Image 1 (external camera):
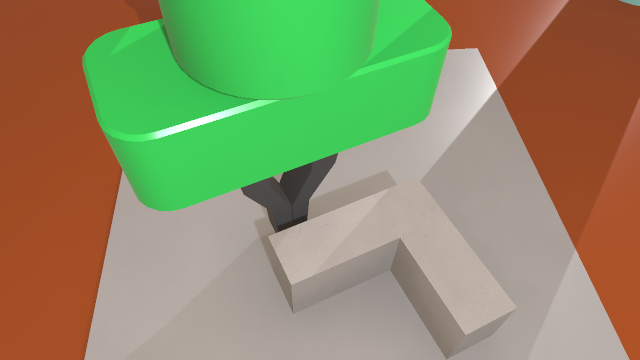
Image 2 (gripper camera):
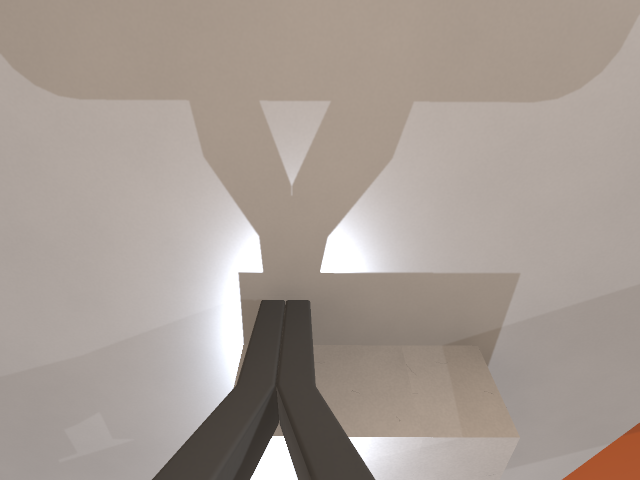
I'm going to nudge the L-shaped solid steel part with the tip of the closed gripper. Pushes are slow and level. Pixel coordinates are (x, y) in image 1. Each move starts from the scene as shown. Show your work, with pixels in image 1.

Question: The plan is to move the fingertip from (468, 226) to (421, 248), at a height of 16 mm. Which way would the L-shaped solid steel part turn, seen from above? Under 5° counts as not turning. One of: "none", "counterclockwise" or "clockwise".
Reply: Center of mass: (389, 259)
Looking along the push, its line passes 1 mm left of the center of mass.
That leaves almost no lever to turn it.
Answer: none

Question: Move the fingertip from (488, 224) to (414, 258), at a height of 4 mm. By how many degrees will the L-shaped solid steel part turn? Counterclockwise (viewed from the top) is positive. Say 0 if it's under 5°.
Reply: Center of mass: (389, 259)
The line of the push goes through the center of mass.
That leaves almost no lever to turn it.
Answer: 0

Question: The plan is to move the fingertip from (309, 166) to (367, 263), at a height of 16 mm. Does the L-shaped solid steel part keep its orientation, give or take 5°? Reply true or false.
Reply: Center of mass: (389, 259)
Looking along the push, its line passes 11 mm right of the center of mass.
Pushing on the right turns it counterclockwise.
Answer: false

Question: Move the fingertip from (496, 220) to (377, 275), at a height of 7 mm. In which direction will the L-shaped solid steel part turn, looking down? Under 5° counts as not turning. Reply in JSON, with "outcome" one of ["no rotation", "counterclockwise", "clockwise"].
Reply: Center of mass: (389, 259)
Looking along the push, its line passes 1 mm left of the center of mass.
That leaves almost no lever to turn it.
Answer: {"outcome": "no rotation"}

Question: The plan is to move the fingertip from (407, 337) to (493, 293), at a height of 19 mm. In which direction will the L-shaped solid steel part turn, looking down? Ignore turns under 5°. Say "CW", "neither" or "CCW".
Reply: Center of mass: (389, 259)
Looking along the push, its line passes 37 mm right of the center of mass.
Pushing on the right turns it counterclockwise.
Answer: CCW

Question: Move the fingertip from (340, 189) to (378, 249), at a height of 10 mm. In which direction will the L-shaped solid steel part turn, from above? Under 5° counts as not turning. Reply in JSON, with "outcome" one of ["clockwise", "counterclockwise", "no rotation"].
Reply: Center of mass: (389, 259)
The line of the push goes through the center of mass.
That leaves almost no lever to turn it.
Answer: {"outcome": "no rotation"}

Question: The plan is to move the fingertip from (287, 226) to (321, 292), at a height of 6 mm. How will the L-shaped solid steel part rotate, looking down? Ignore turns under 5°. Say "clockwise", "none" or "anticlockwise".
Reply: Center of mass: (389, 259)
Looking along the push, its line passes 35 mm right of the center of mass.
Pushing on the right turns it counterclockwise.
Answer: anticlockwise

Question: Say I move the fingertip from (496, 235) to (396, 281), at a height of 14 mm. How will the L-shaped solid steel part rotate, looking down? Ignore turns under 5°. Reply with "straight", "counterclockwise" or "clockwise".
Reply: Center of mass: (389, 259)
Looking along the push, its line passes 11 mm left of the center of mass.
Pushing on the left turns it clockwise.
Answer: clockwise
